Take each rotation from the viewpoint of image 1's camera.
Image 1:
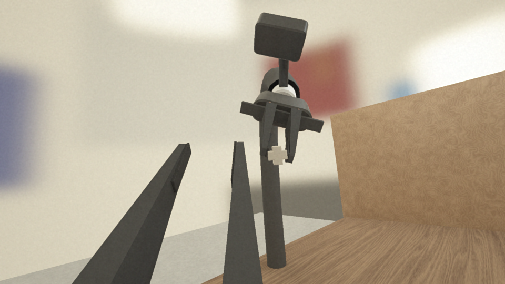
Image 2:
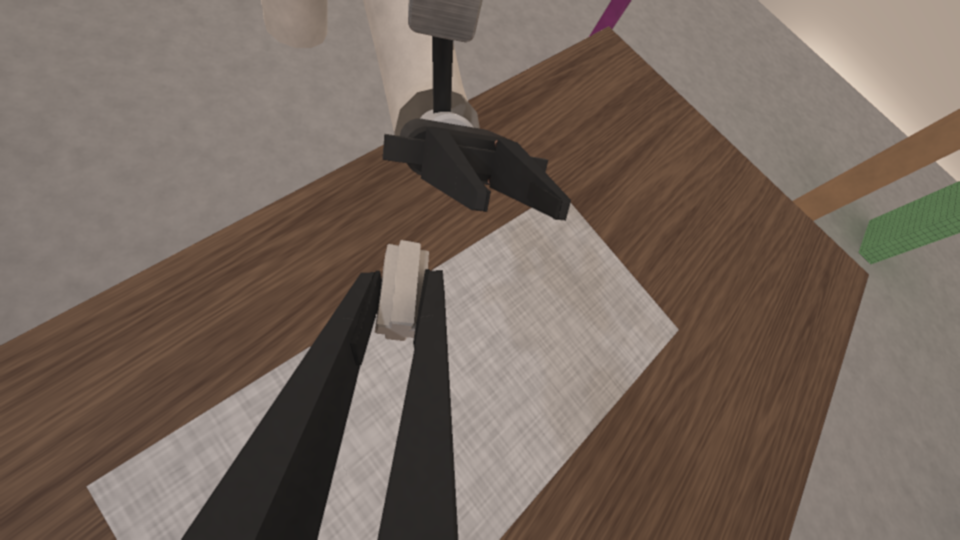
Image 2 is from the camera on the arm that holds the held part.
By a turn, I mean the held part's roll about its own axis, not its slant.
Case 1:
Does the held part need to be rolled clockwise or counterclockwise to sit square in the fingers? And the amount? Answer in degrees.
Clockwise, 19°
